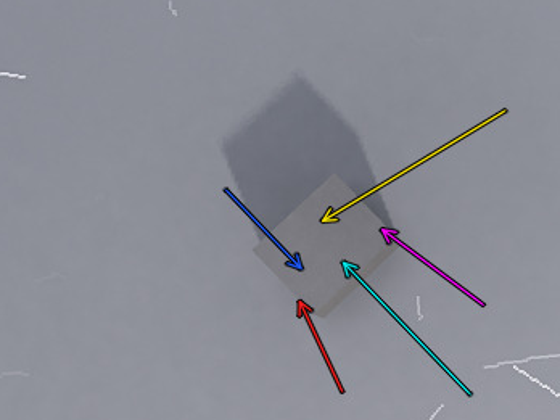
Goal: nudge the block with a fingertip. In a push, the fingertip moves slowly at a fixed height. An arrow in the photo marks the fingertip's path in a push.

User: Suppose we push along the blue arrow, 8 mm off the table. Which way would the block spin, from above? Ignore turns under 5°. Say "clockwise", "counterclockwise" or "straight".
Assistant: counterclockwise
